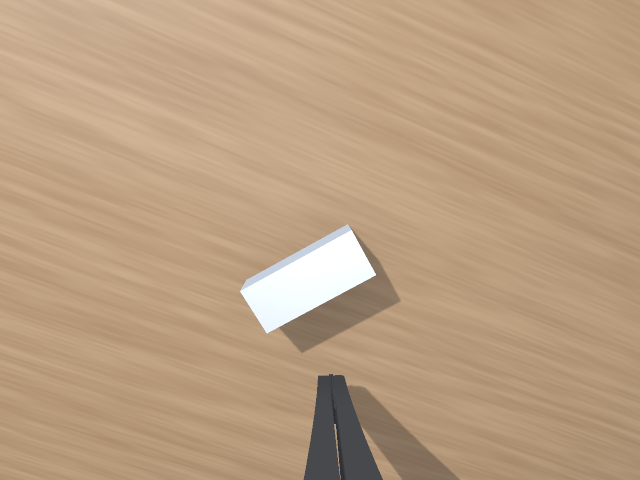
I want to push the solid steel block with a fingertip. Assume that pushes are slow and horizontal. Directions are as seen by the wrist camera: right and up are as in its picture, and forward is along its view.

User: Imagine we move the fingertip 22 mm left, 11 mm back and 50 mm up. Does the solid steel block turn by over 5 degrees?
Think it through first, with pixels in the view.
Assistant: The push goes from [330, 381] to [283, 279].
In the view, it goes mostly up.
The center of mass is at [308, 277].
The push's line passes left of the center of mass.
Pushing up, left of the center of mass, turns it clockwise.
Answer: Yes
